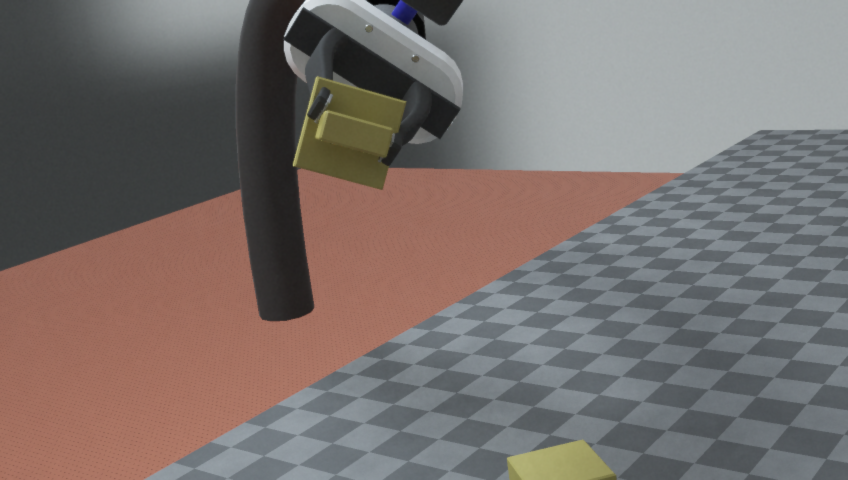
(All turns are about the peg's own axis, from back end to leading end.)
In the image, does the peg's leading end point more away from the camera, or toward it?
toward

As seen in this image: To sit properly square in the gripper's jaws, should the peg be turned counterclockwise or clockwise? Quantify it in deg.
clockwise, 17 degrees

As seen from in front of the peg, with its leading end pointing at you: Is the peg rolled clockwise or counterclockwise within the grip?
counterclockwise

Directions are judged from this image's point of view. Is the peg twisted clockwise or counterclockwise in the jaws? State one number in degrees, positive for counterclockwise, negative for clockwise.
+17

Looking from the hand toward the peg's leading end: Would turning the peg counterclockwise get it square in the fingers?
yes
